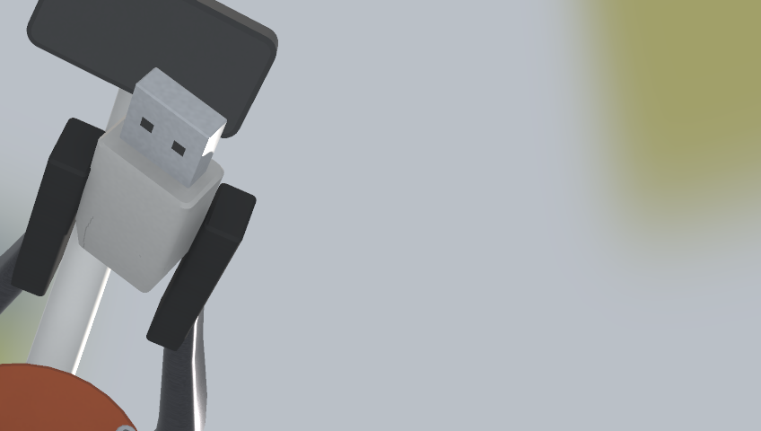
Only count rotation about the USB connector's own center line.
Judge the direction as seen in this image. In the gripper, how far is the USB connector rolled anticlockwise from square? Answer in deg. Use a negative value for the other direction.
-18
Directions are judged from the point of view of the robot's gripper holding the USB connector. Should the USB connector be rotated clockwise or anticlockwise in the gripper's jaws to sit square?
clockwise
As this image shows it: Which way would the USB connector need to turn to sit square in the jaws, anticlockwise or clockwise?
anticlockwise
